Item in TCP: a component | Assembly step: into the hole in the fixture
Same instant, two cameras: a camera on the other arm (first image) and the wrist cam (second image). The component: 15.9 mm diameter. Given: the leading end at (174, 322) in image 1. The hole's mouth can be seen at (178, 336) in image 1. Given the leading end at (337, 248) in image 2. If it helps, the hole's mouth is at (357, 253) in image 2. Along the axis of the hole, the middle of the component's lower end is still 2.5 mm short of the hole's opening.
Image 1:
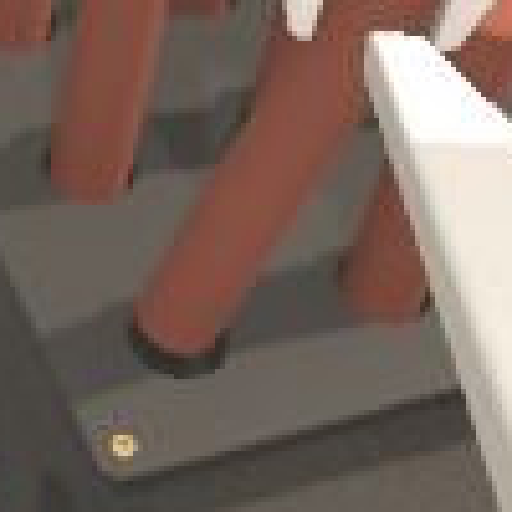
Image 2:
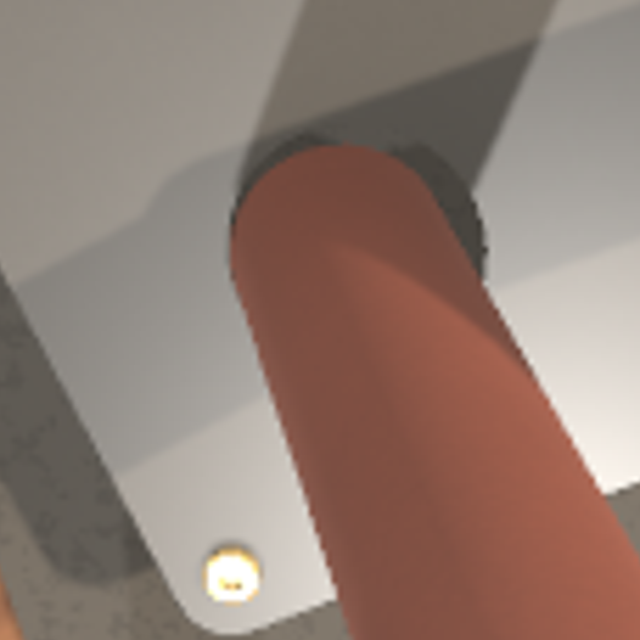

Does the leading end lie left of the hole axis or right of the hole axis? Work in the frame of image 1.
left
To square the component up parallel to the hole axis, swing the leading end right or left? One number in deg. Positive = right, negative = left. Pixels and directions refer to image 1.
12
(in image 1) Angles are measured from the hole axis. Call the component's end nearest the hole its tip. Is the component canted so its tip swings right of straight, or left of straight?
Left
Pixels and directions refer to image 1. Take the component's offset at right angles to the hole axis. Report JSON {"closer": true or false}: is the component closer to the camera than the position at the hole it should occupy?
{"closer": false}
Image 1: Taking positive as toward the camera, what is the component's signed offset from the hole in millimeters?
-1 mm
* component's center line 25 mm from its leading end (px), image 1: (227, 239)
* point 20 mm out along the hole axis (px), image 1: (197, 267)
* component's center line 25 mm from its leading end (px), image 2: (389, 364)
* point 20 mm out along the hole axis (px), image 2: (336, 344)
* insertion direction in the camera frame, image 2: [0.00, -0.48, 0.88]
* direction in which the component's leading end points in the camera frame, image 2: [-0.21, -0.47, 0.86]
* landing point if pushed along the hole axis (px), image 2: (340, 238)
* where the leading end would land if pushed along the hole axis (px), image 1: (172, 330)
